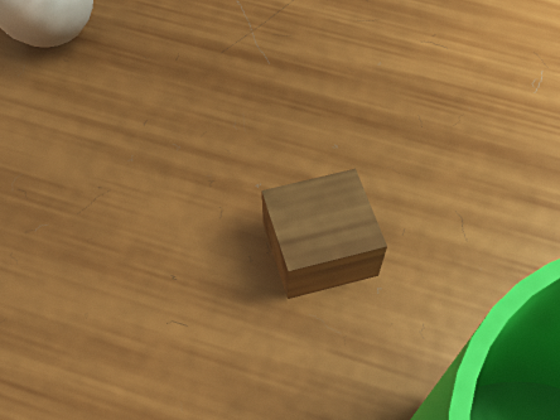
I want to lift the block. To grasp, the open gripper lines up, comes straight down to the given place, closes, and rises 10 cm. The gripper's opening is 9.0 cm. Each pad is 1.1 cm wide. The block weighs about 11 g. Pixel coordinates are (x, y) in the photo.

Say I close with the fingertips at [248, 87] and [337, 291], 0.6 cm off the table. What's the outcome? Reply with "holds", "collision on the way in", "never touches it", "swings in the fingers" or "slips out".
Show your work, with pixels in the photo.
Way in: clear.
The fingers overlap it by 1.3 cm from their tips.
Width at the pads: 2.9 cm
Once gripped, the pads press on it head-on.
Weight: about 11 g
Center of mass: [321, 234], 0.2 cm horizontally from the middle of where it's gripped
The pads can hold that.
Answer: holds
